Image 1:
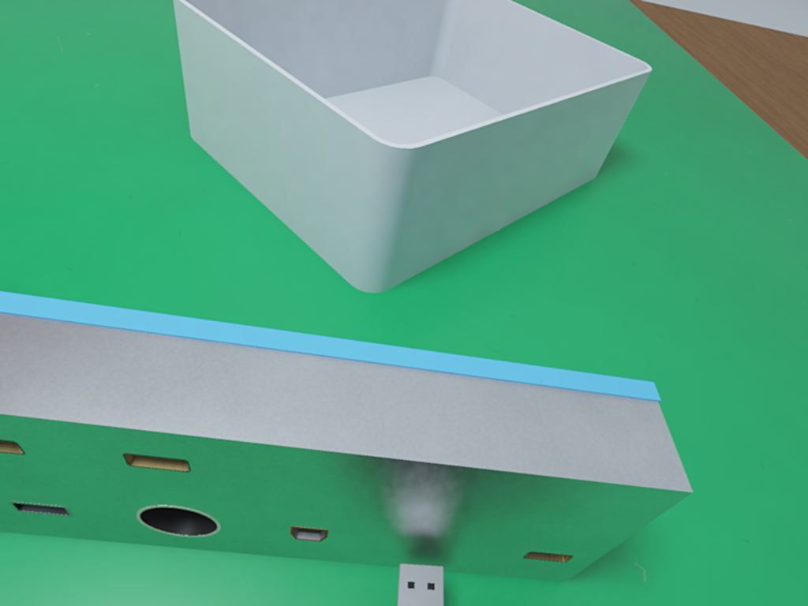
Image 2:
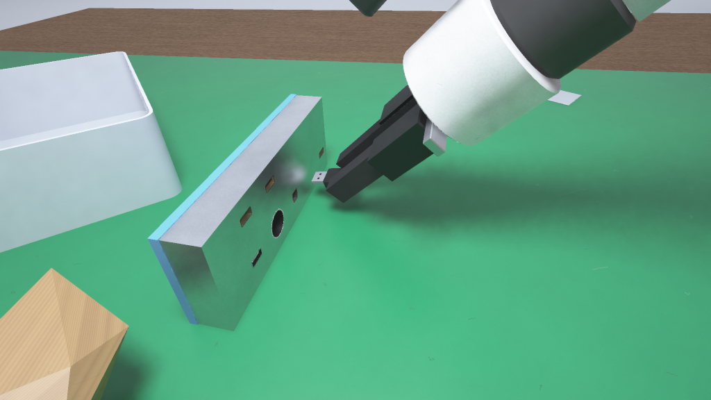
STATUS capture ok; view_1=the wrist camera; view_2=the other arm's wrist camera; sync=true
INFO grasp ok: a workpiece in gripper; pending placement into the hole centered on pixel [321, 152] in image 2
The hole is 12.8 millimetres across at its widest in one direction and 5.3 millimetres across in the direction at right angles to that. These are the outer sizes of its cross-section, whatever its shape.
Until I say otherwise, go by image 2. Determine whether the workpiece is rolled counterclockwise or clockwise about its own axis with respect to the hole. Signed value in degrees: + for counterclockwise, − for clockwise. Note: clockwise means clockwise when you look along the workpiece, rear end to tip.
10

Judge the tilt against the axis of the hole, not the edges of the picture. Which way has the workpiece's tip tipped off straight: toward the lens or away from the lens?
Away from the lens, by 9°.

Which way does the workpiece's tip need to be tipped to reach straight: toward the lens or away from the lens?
Toward the lens, by 9°.

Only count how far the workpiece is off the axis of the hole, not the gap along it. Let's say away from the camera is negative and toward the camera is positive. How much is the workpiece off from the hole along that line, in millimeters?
+28 mm

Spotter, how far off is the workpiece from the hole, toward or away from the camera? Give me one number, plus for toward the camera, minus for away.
+28 mm

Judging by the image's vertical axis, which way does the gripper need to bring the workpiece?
Up

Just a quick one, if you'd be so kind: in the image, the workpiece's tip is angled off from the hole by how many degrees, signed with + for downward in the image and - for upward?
+7°

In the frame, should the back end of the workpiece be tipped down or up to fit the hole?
down

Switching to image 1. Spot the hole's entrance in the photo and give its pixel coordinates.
(548, 556)

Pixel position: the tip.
(421, 568)

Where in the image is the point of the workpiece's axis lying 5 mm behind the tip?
(420, 587)

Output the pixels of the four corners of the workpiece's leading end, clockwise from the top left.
(399, 563), (443, 565), (442, 574), (399, 571)

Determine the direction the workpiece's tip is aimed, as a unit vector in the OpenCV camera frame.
[0.06, -0.56, 0.83]

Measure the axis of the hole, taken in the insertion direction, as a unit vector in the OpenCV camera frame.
[0.03, -0.71, 0.70]

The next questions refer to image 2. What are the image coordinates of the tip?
(314, 178)

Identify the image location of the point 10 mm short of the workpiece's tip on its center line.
(324, 178)

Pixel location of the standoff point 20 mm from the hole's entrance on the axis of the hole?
(342, 154)

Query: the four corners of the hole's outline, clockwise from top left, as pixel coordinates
(323, 146), (323, 151), (319, 158), (319, 153)

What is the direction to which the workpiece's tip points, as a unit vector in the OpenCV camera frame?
[-0.93, -0.01, 0.36]

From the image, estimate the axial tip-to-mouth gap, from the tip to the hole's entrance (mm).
5

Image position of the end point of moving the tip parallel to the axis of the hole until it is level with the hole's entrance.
(308, 177)

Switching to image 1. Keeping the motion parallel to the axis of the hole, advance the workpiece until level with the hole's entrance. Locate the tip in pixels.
(421, 549)

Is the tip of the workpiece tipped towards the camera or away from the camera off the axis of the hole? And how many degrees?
12 deg away

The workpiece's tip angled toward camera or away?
away
